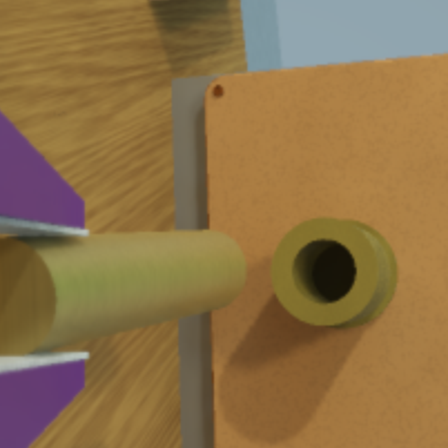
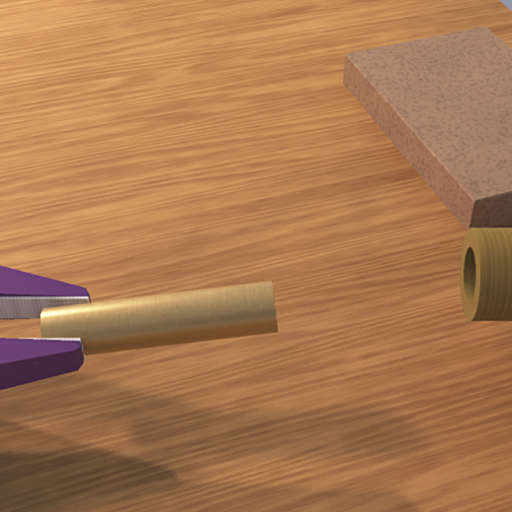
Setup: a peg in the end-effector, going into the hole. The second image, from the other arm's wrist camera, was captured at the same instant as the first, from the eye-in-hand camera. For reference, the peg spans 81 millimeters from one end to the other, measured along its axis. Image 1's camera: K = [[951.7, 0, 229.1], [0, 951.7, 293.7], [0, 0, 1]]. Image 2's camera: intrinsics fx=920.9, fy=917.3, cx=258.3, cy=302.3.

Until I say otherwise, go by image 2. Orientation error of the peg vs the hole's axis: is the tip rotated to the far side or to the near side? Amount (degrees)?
1° to the near side
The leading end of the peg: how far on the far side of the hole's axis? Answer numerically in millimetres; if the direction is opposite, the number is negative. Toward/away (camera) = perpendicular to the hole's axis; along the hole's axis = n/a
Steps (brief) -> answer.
Tip at (275,306), hole at (469,274)
Gap along the axis ≈ 65.8 mm
Pushed straight in, it lands at (463,306)
Its miss has a component of 6.3 px to the far side
Scale that way ≈ 0.64 px/mm
Offset = 6.3 / 0.64 = 9.8 mm
Answer: +9.8
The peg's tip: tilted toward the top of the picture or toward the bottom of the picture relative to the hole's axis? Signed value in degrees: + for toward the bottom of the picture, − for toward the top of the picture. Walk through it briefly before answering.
Tip at (275,306)
50 mm back along its center line: (133,323)
If it were straight, that would be at (132,306)
The difference has a component of 17.3 px toward the bottom of the picture
At about 2.84 px/mm, that's 17.3 / 2.84 = 6.1 mm
Its tail end leans asin(6.1 / 50) = 7° that way, so its tip points toward the top of the picture
Answer: -7
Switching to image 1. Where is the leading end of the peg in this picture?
(209,270)
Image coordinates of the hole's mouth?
(323,271)
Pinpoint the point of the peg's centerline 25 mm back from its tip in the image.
(162,276)
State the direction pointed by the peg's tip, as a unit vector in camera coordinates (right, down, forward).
[0.36, -0.08, 0.93]
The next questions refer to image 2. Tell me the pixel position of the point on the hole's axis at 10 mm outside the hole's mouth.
(440,274)
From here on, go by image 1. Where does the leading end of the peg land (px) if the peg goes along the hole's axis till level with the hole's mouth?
(274,275)
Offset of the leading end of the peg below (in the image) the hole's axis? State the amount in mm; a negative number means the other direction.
+1.1
